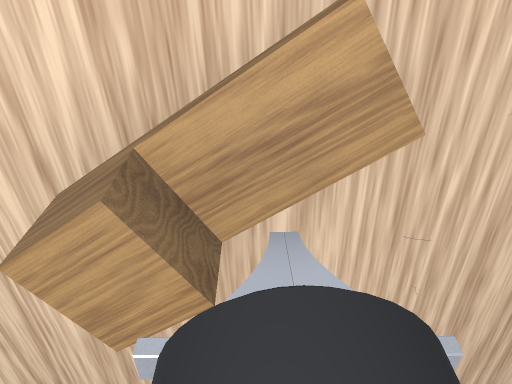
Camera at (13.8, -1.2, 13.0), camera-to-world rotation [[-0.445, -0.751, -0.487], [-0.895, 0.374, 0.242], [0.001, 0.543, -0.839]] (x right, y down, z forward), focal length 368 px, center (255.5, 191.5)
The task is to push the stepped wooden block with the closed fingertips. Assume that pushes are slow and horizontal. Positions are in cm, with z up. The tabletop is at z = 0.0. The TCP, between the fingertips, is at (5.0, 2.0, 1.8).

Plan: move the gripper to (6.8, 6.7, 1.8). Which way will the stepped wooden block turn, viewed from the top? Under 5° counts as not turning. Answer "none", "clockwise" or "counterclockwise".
clockwise

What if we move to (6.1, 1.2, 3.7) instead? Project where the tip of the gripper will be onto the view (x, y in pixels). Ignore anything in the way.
(296, 241)
